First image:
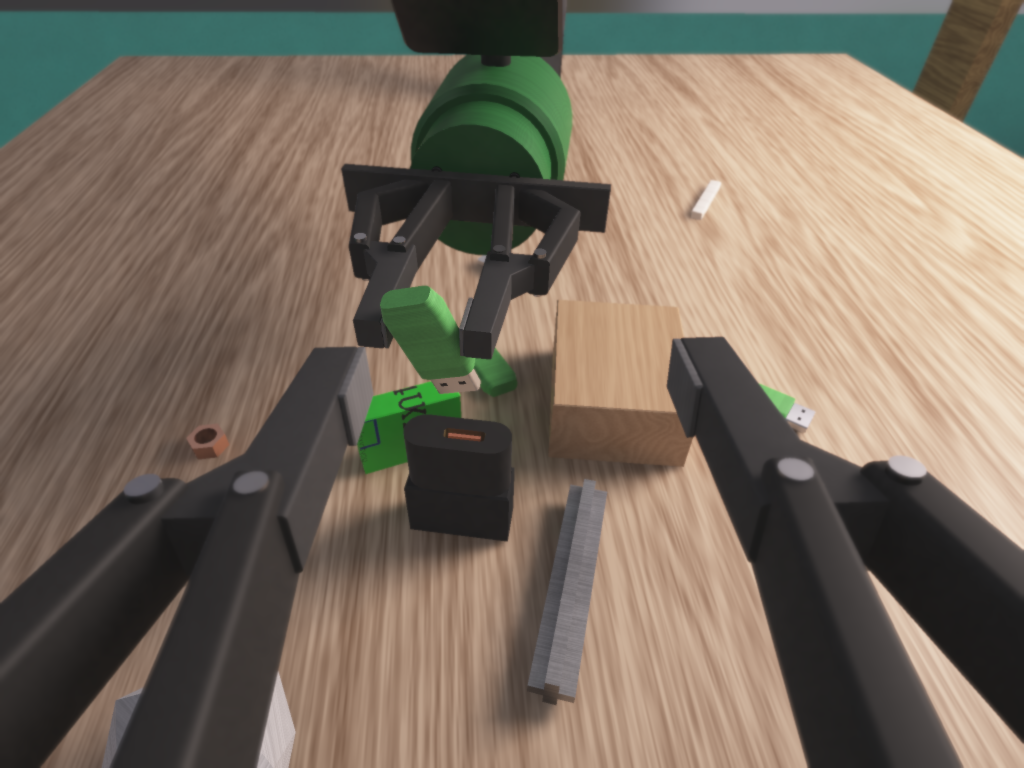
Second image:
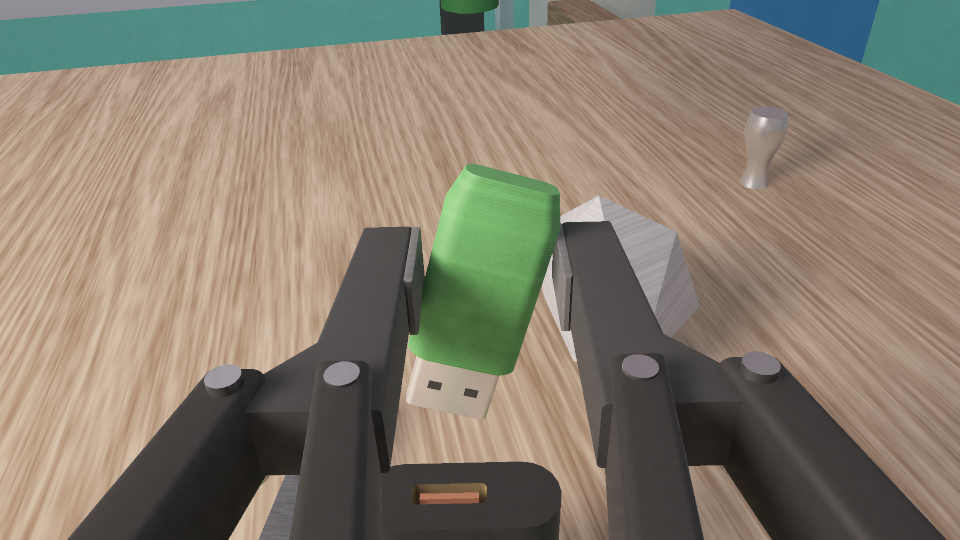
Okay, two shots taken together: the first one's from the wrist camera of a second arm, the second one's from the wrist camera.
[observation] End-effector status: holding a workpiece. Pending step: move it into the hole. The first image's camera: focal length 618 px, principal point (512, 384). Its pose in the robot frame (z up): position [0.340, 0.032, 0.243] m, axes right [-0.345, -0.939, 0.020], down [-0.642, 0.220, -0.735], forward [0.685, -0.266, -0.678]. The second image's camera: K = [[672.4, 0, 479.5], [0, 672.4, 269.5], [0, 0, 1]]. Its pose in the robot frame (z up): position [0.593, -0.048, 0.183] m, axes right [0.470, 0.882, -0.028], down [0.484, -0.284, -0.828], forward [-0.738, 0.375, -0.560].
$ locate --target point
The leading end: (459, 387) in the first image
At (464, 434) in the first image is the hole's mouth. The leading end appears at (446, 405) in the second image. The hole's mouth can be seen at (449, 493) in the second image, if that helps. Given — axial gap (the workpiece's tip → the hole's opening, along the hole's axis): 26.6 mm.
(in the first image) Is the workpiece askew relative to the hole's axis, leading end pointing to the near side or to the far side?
Far side
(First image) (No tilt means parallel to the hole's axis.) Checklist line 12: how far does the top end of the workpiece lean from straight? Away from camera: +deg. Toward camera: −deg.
-7°
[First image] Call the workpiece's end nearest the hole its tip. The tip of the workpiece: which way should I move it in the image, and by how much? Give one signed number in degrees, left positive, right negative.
19°
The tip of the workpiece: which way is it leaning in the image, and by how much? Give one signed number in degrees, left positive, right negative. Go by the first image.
-19°
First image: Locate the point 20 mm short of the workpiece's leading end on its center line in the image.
(439, 353)
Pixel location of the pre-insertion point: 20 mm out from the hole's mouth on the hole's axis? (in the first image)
(462, 398)
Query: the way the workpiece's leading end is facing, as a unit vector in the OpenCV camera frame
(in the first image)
[0.29, 0.59, 0.75]
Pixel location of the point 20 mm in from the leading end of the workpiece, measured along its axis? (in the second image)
(471, 318)
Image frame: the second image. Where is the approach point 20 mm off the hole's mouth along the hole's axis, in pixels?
(443, 430)
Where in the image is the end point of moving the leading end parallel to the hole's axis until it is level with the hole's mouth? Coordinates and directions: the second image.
(452, 490)
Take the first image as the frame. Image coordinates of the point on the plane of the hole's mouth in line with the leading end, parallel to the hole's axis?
(462, 435)
